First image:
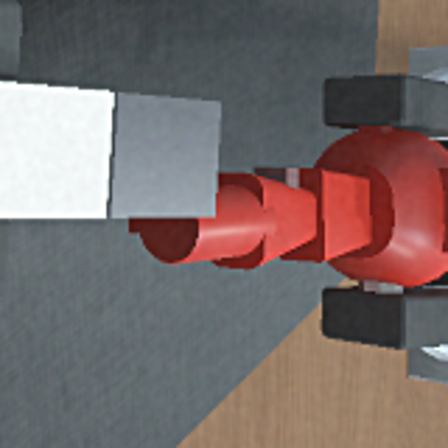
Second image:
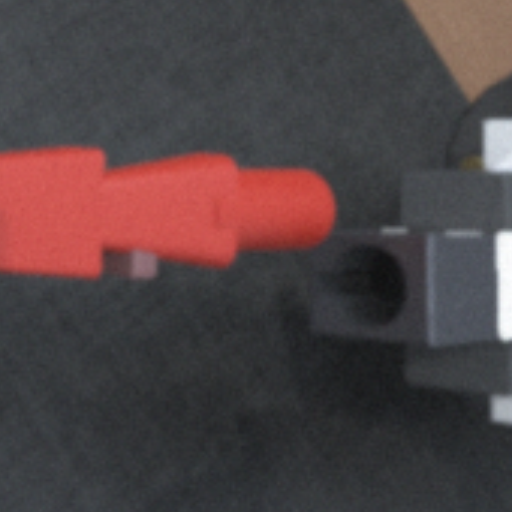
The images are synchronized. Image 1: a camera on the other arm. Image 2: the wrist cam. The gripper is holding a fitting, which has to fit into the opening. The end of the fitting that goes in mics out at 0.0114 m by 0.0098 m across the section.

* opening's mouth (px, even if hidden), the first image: (168, 154)
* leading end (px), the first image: (168, 226)
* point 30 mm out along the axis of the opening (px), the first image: (316, 161)
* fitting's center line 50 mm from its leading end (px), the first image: (343, 210)
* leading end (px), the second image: (304, 209)
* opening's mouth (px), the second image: (367, 285)
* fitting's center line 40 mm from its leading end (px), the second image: (44, 212)
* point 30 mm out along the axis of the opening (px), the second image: (217, 293)
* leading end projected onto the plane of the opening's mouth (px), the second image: (331, 210)
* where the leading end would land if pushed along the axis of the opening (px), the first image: (135, 226)
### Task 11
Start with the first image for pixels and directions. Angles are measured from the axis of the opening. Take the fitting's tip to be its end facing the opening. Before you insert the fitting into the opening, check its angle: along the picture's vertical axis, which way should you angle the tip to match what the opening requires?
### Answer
Up
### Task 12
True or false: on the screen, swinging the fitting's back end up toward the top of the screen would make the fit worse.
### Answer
True
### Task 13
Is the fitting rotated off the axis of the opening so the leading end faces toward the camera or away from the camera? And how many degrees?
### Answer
toward, 8.8 deg
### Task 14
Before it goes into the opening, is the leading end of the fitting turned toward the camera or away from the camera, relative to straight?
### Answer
toward
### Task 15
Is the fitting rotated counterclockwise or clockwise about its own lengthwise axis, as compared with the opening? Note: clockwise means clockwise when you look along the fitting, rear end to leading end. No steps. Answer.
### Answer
clockwise
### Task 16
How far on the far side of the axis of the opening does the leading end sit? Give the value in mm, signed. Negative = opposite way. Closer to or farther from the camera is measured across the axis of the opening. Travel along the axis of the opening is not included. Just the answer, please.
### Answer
5.6
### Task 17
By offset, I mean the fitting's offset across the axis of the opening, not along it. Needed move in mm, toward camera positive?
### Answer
5.6 mm
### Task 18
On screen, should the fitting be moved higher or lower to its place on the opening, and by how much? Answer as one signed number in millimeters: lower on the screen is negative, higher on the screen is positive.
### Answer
+9.0 mm
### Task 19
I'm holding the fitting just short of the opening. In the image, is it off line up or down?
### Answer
down
